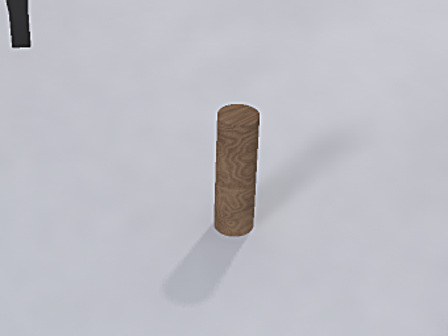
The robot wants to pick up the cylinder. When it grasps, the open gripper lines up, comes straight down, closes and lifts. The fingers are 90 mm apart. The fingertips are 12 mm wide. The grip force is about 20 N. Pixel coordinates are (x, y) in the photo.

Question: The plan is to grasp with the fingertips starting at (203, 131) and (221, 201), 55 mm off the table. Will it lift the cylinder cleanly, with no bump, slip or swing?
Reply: No
